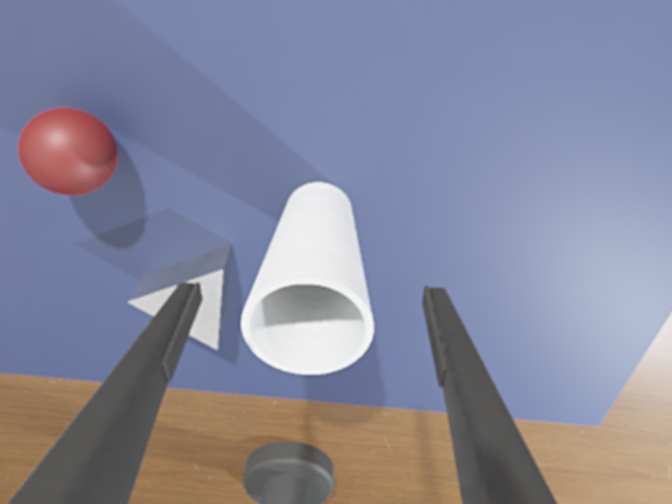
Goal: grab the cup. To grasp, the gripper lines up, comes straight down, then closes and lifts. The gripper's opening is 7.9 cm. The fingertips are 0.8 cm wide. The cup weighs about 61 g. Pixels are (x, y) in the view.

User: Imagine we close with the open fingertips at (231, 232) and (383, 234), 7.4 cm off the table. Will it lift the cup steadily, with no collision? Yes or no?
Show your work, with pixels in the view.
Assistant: Way in: clear.
The fingers overlap it by 3.9 cm from their tips.
They meet a corner or a slope.
That's too steep for friction to hold.
Answer: No
